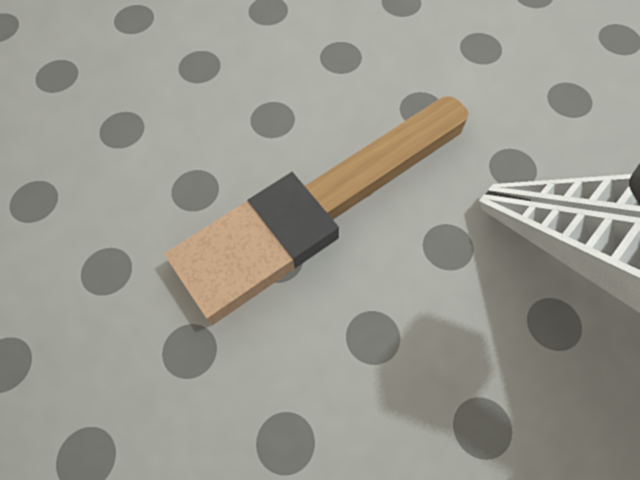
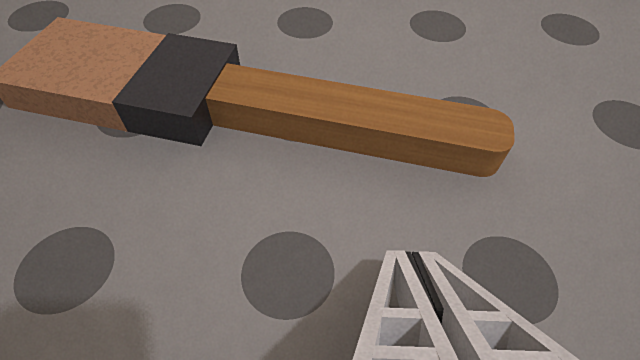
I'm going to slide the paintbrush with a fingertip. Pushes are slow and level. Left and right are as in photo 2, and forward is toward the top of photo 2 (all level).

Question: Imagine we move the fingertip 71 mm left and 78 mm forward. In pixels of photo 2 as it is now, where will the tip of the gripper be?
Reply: (181, 59)

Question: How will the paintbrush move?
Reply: It slides along with almost no turn.
